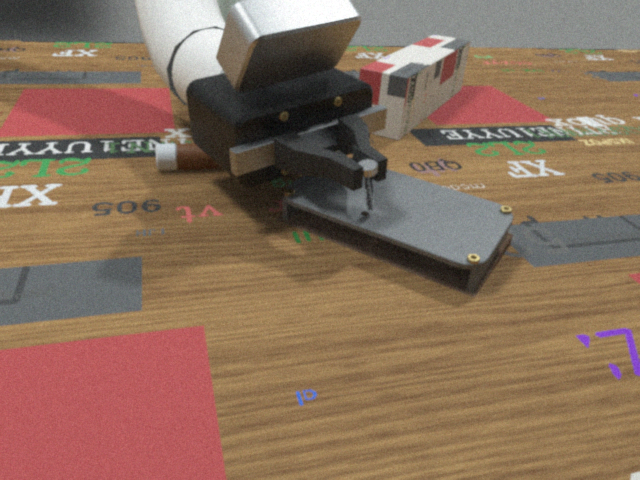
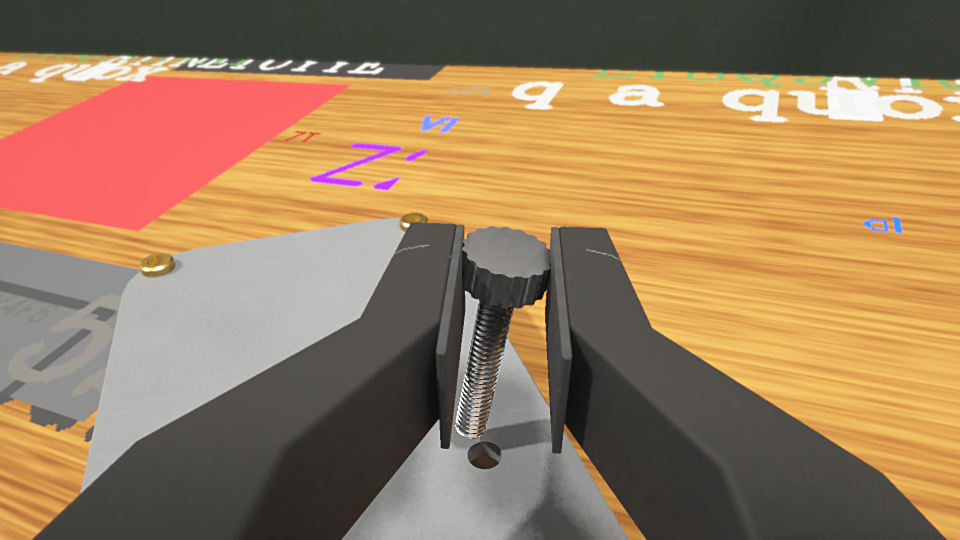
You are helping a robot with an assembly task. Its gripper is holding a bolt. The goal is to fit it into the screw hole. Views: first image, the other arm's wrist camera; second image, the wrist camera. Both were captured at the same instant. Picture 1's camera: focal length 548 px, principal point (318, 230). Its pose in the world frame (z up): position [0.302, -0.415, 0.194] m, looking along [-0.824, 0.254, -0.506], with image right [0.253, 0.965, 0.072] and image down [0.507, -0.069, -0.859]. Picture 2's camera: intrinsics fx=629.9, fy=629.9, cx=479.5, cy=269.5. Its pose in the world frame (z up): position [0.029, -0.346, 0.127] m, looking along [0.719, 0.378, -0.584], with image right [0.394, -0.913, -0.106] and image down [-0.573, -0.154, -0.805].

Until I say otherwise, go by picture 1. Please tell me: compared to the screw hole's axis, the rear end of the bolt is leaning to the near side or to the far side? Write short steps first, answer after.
If it were straight, the bolt would be seen about 56° from end-on
It's seen about 51° from end-on
Its rear end leans 56 - 51 = 5° to the near side, so its leading end points to the far side
So: Near side
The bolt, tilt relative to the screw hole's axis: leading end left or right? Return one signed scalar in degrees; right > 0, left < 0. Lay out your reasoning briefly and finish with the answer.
Leading end at (370, 208)
20 mm back along its center line: (368, 176)
If it were straight, that would be at (373, 174)
The difference has a component of 4.7 px left
At about 2.07 px/mm, that's 4.7 / 2.07 = 2.3 mm
Its rear end leans asin(2.3 / 20) = 7° that way, so its leading end points right
So: 7
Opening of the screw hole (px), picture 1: (365, 213)
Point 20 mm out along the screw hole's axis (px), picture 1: (367, 179)
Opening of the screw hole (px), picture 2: (484, 455)
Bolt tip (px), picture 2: (470, 427)
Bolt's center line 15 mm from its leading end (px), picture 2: (489, 337)
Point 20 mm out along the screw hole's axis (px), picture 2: (485, 332)
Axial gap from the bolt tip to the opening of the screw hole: 3.2 mm
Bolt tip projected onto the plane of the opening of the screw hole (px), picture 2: (470, 444)
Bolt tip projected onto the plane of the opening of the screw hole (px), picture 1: (370, 213)
